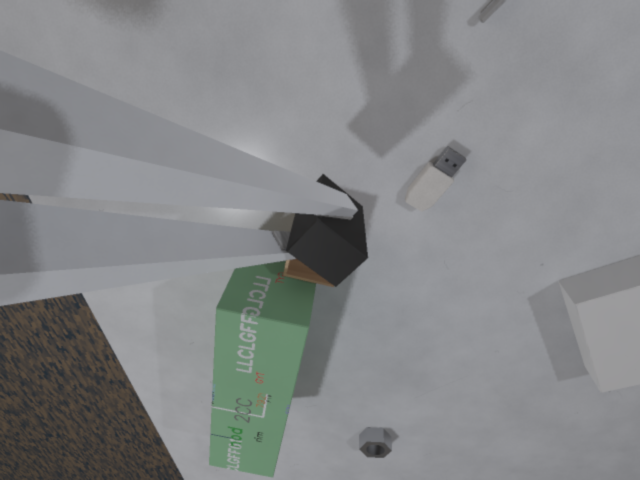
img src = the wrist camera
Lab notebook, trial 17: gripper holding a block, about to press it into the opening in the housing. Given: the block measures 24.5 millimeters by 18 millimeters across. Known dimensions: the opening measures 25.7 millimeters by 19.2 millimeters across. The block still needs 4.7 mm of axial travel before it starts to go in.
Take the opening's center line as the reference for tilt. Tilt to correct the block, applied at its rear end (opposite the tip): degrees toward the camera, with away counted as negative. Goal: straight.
-3°
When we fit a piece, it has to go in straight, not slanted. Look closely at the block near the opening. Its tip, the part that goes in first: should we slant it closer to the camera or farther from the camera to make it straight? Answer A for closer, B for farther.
A
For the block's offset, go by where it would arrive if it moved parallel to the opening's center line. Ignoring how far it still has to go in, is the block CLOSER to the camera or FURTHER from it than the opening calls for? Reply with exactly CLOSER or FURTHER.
CLOSER
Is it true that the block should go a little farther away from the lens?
Yes
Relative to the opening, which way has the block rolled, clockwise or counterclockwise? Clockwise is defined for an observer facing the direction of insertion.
clockwise
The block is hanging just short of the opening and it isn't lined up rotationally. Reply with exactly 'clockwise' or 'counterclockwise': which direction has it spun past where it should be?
clockwise
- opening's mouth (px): (312, 265)
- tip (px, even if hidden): (330, 203)
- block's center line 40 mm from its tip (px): (327, 246)
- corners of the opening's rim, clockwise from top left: (292, 246), (339, 257), (331, 284), (286, 274)
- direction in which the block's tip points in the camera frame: [0.05, -0.50, 0.86]
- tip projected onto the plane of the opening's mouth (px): (331, 198)
